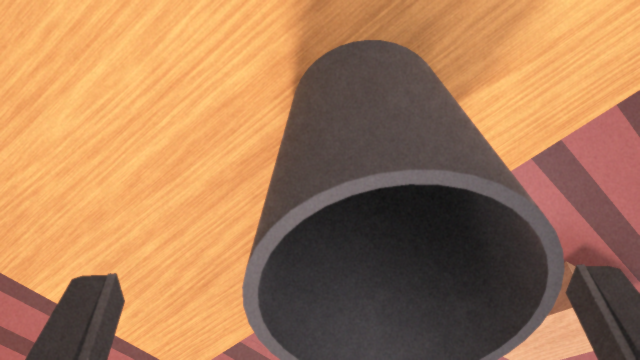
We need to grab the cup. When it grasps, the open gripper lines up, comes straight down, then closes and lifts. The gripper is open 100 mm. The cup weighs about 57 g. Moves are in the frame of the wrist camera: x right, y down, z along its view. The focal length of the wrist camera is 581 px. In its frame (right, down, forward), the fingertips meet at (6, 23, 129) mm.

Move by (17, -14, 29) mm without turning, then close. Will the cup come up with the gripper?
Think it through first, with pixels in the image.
Open fingertips: (221, 213) and (585, 208)
Their height above the table: 53 mm
Way in: clear.
The fingers overlap it by 31 mm from their tips.
Width at the pads: 70 mm
Once gripped, the pads press on it about 10° from head-on.
Weight: about 57 g
Center of mass: (380, 180), 2 mm horizontally from the middle of where it's gripped
The pads can hold that.
Answer: Yes
